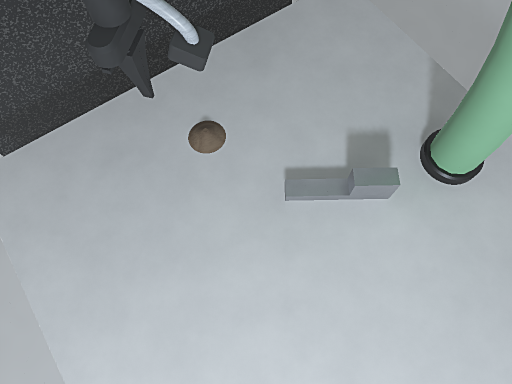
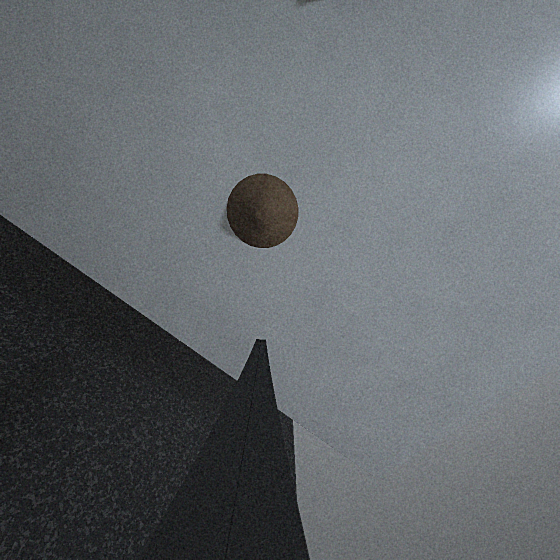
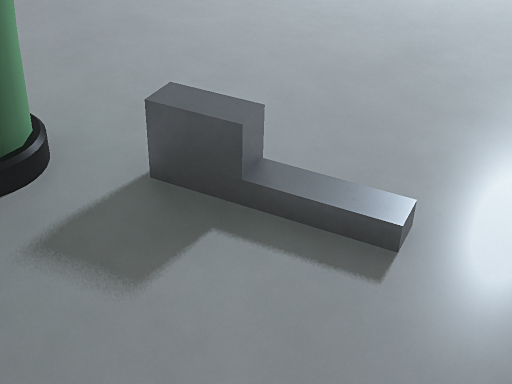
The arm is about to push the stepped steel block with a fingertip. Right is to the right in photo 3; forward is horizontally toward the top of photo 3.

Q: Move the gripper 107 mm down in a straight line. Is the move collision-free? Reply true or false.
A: false
